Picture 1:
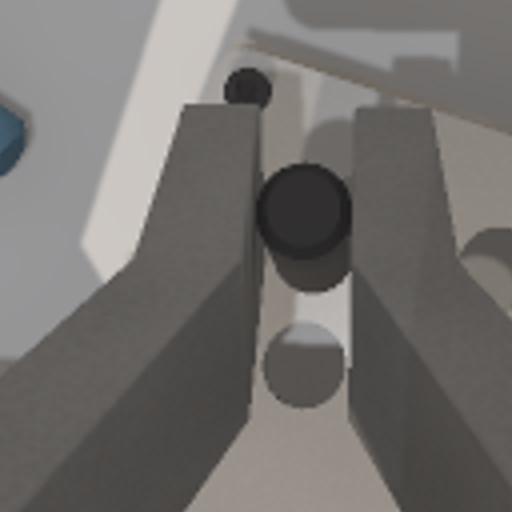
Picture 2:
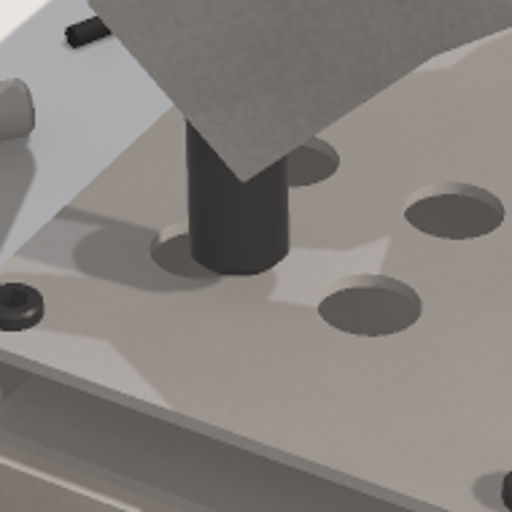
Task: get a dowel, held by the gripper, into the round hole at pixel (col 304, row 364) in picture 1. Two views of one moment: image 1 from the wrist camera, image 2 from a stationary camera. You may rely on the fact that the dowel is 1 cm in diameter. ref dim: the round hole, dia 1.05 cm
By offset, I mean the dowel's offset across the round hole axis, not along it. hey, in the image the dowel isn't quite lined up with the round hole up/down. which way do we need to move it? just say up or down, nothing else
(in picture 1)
down
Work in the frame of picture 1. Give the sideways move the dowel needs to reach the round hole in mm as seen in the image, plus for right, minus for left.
-2 mm
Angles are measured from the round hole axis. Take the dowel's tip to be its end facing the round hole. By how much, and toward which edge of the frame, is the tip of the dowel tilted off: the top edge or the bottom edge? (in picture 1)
3° toward the bottom edge
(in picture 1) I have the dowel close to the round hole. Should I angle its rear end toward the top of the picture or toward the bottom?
Bottom
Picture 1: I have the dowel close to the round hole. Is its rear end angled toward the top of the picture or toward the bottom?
Top
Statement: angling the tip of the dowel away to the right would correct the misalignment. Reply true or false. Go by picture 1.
true
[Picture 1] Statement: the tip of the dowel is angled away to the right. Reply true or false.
false
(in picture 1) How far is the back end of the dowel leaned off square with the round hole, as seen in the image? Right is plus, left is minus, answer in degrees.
8°
